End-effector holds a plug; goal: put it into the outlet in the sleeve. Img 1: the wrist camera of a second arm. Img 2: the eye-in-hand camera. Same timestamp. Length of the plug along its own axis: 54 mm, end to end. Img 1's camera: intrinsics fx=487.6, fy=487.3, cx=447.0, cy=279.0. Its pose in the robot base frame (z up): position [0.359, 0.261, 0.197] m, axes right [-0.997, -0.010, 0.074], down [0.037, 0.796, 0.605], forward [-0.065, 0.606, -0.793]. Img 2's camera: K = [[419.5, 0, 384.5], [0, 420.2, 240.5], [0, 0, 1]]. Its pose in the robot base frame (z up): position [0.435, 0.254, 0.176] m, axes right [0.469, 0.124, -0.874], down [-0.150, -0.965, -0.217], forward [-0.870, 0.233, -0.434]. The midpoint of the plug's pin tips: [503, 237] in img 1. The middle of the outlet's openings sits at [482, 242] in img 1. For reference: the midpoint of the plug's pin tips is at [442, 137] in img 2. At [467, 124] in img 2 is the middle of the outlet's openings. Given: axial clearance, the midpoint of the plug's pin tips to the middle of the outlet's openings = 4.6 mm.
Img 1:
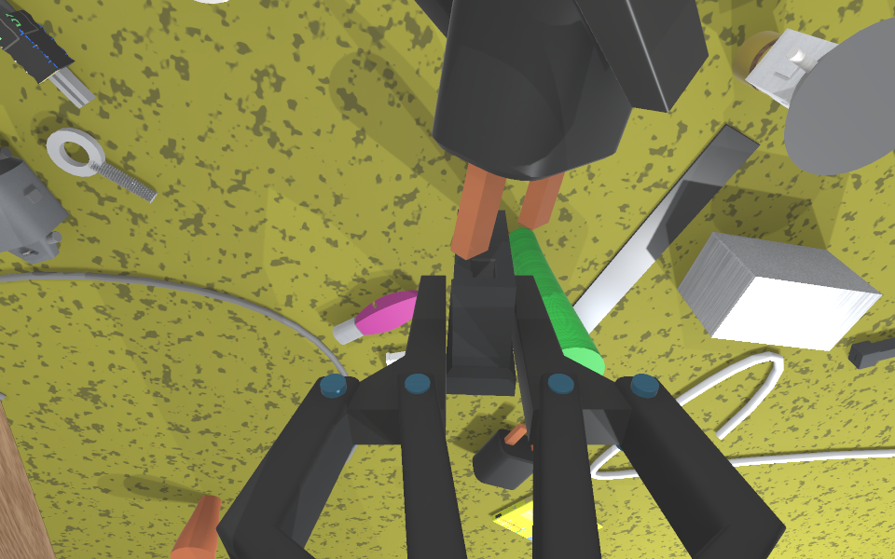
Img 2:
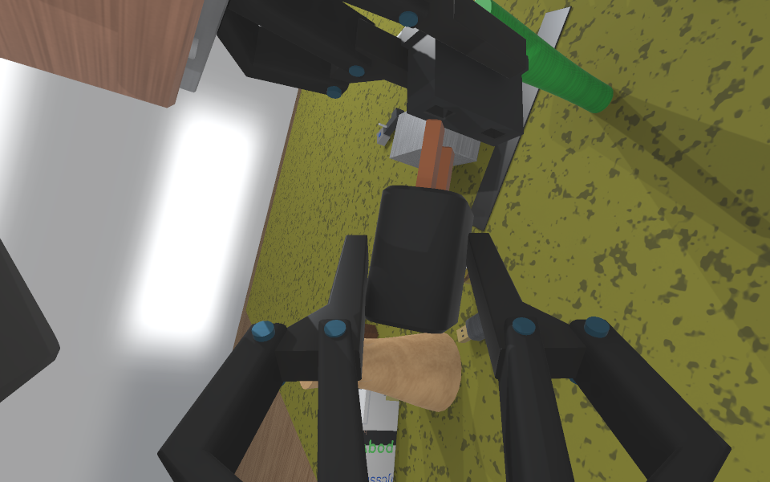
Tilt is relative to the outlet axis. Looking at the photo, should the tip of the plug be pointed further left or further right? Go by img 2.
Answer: It should be pointed further left.
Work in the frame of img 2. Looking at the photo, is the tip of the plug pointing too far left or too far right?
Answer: It's pointing too far right.
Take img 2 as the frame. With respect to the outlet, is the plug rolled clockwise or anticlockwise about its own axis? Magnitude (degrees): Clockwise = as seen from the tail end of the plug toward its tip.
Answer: Clockwise, 40°
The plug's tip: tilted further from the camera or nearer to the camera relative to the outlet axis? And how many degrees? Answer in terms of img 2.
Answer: Nearer, 6°
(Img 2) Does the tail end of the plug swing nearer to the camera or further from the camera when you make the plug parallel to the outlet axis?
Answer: Nearer
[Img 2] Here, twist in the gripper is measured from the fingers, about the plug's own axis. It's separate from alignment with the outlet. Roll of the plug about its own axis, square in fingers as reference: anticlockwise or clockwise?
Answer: Anticlockwise
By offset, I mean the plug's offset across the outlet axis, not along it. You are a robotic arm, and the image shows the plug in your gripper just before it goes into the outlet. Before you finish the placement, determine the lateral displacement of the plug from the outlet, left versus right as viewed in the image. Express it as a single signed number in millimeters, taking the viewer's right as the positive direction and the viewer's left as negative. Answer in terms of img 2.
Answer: -7.3 mm
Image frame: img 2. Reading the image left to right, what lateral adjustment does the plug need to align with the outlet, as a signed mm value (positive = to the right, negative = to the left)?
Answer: +7.3 mm
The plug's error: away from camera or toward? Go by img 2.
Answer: Toward the camera.
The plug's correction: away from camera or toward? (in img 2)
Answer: Away from the camera.
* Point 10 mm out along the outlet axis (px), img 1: [484, 199]
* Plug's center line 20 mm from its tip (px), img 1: [529, 141]
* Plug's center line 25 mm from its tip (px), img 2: [428, 221]
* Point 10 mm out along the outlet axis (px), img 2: [467, 156]
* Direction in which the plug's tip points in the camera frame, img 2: [0.16, -0.98, 0.06]
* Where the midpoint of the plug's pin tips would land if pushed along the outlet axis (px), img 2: [442, 122]
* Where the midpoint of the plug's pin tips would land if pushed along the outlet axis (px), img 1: [501, 257]
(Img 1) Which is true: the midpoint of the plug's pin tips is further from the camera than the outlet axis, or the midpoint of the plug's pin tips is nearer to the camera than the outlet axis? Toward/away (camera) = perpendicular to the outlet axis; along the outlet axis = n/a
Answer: Nearer
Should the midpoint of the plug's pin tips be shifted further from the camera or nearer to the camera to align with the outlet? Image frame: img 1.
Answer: Further
